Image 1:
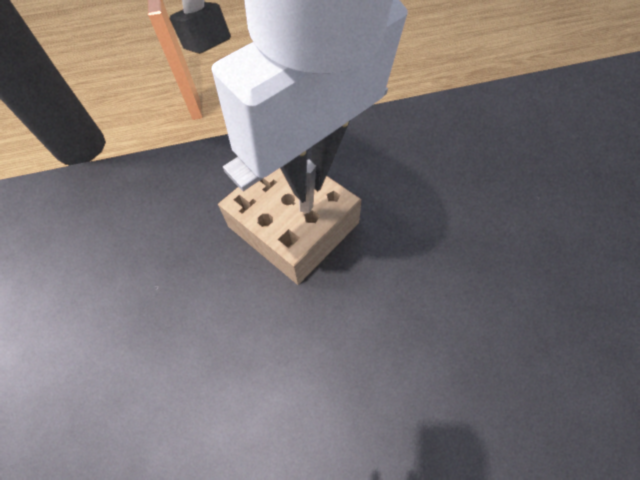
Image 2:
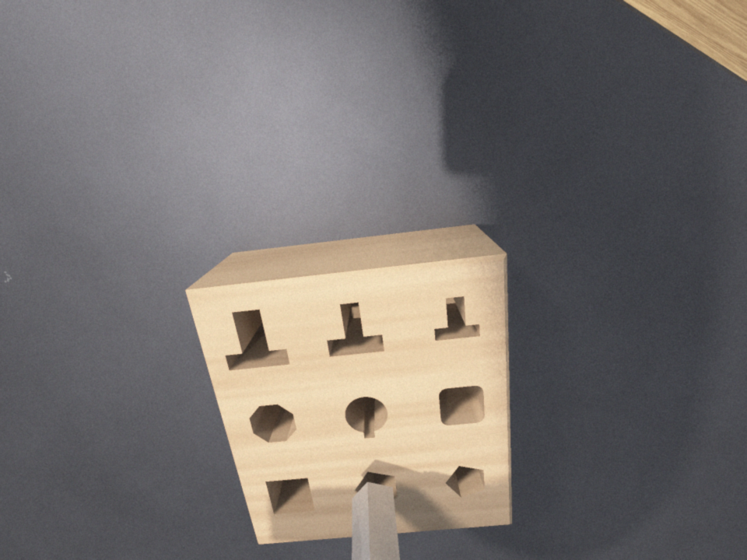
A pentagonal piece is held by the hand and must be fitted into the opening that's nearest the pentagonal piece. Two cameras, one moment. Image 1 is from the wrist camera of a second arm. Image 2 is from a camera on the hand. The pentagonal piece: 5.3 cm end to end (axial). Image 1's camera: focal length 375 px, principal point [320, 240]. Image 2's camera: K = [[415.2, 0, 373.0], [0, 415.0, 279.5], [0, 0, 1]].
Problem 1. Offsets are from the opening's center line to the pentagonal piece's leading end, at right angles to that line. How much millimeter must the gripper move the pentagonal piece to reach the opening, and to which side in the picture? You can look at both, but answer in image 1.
4.3 mm to the right
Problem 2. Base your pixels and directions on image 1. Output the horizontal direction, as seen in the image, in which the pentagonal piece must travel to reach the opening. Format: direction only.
right
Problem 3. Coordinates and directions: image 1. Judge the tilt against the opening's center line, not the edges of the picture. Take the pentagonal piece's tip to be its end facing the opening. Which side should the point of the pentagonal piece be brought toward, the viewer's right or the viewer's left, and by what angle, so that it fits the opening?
The viewer's right, 5°
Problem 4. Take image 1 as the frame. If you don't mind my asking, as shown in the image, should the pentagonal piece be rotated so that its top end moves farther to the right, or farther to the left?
Its top end should move 5° farther to the left.
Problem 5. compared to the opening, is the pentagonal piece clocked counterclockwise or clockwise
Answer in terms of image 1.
clockwise
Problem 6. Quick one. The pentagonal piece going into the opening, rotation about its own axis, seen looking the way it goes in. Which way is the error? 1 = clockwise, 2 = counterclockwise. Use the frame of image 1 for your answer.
1
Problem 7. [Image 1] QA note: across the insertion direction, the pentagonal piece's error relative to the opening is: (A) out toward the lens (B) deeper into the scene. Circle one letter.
B
